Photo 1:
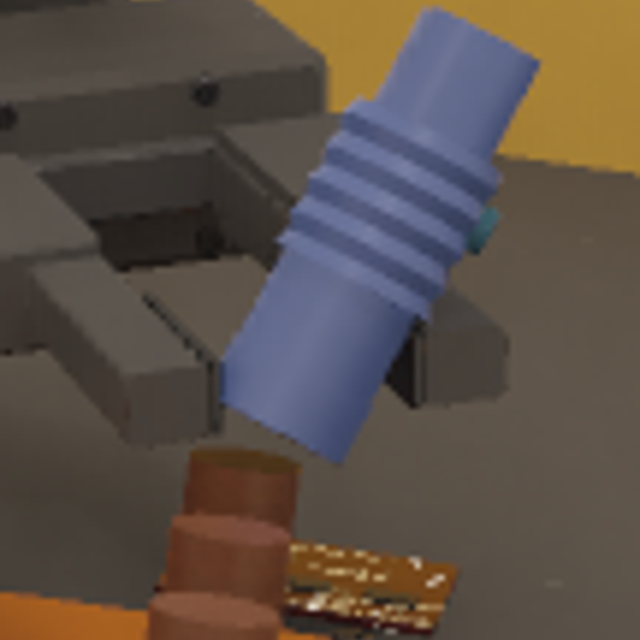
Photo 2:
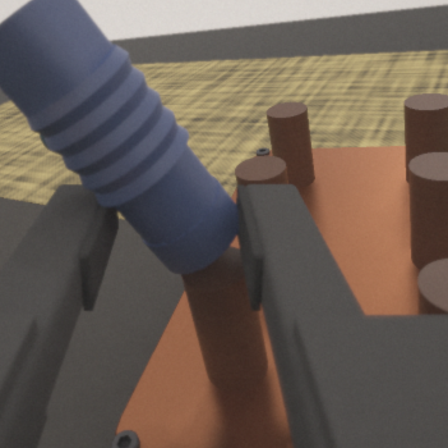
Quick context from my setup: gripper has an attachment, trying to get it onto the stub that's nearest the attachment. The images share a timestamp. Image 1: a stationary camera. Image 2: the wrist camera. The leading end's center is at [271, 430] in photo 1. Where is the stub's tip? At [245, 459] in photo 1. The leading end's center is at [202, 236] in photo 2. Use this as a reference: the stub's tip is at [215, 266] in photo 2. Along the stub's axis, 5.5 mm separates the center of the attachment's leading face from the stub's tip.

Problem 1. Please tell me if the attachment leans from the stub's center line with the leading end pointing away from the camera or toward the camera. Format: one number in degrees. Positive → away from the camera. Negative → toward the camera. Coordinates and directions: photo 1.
-11

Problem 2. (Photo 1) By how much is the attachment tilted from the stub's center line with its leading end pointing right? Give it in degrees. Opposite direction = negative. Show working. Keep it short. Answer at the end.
Leading end at [271, 430]
50 mm back along its center line: [437, 119]
If it were straight, that would be at [317, 82]
The difference has a component of 125.3 px right
At about 7.14 px/mm, that's 125.3 / 7.14 = 17.5 mm
Its tail end leans asin(17.5 / 50) = 20° that way, so its leading end points left
Final answer: -20

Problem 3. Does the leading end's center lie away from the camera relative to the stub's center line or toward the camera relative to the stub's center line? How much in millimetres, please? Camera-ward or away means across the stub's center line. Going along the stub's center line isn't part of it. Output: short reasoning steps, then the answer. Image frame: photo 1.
Photo 1: leading end at [271, 430], stub at [245, 459]
Photo 2: leading end at [202, 236], stub at [215, 266]
Let g be the gap along the axis, d the offset away from photo 1's camera, and s the offset to the right in photo 1
s ≈ 3.2 mm
In photo 1 it looks 4.6 mm out along the axis: 0.98 g + 0.2 d = 4.6
In photo 2 it looks 7.3 mm out along the axis: 0.79 g - 0.56 d + 0.26 s = 7.3
Solving: g = 5.5 mm, d = -3.8 mm
Final answer: Toward, 3.8 mm

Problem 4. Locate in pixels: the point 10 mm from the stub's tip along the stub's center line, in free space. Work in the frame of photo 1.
[254, 391]

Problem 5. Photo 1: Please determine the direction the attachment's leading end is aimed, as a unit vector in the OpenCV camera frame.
[-0.47, 0.88, 0.01]

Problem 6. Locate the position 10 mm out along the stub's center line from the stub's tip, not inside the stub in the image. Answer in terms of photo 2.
[207, 231]

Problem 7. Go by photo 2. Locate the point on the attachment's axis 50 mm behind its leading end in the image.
[62, 69]

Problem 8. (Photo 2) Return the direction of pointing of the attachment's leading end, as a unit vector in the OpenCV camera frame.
[0.56, 0.74, 0.38]

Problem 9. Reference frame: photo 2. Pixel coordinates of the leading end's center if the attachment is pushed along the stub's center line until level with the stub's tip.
[206, 255]

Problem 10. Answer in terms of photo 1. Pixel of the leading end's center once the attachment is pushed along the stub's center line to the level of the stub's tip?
[267, 467]

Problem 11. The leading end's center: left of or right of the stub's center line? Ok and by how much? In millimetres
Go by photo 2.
Left, 1.3 mm

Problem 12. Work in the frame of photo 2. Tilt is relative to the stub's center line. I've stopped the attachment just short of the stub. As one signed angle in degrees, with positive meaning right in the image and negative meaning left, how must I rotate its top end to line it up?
23°

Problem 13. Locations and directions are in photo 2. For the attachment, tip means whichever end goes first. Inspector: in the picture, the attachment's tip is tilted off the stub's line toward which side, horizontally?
Right
